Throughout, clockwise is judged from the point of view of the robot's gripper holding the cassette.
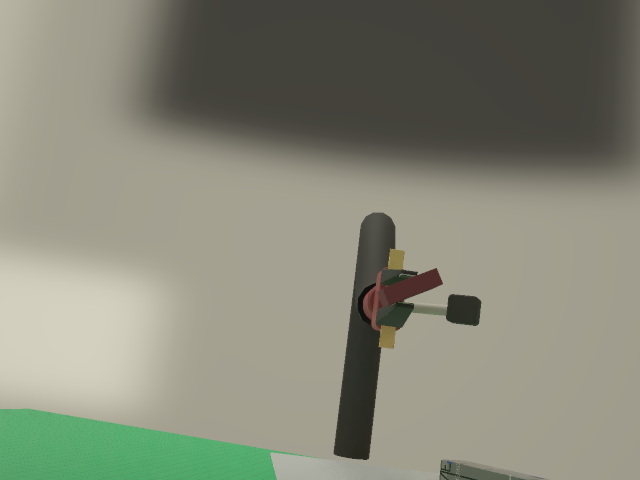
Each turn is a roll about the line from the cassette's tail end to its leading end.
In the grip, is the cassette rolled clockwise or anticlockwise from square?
Clockwise
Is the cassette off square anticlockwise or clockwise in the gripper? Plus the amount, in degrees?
28 deg clockwise
